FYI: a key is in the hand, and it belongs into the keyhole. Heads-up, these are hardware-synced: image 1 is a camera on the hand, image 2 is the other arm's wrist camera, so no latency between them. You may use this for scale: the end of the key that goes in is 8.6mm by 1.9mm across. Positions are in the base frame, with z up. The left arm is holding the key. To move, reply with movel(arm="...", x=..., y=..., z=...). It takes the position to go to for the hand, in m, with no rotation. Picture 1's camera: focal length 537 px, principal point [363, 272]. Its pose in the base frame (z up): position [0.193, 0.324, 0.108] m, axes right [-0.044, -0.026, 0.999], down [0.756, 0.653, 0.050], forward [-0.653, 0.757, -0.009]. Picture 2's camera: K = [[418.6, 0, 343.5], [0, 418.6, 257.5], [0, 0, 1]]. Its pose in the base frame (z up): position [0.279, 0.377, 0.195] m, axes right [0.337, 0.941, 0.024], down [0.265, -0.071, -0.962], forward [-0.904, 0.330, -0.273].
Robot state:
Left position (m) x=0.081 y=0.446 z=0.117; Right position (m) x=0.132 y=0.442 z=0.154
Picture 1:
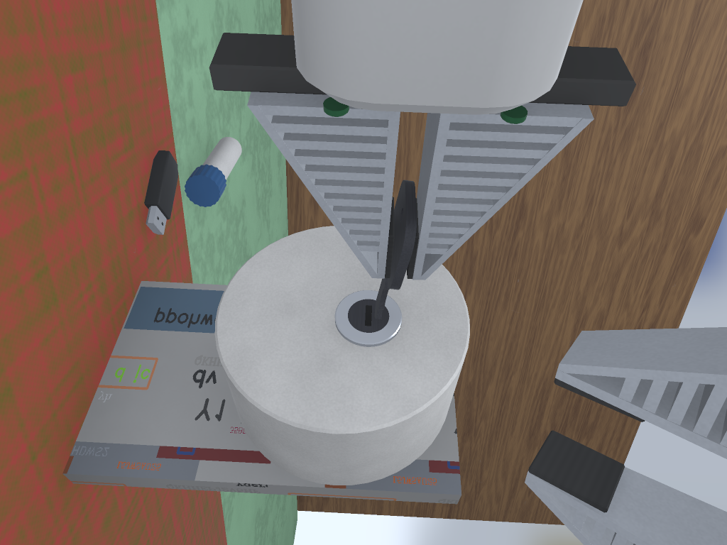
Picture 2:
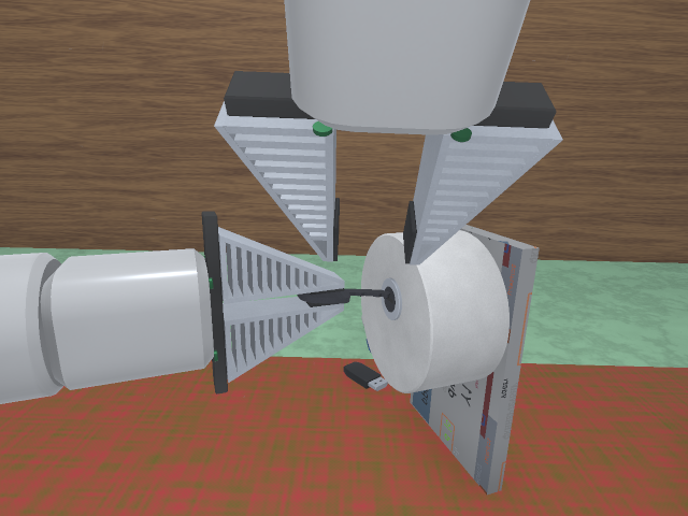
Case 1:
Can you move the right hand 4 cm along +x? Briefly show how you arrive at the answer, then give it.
Now at x=0.132 y=0.442 z=0.154
Move by x=0.040 y=0.000 z=0.000
x: 0.132 + 0.040 = 0.172
y: 0.442 + 0.000 = 0.442
z: 0.154 + 0.000 = 0.154
So: movel(arm="right", x=0.172, y=0.442, z=0.154)
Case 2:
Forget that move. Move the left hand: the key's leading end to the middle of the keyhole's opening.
movel(arm="left", x=0.081, y=0.446, z=0.114)
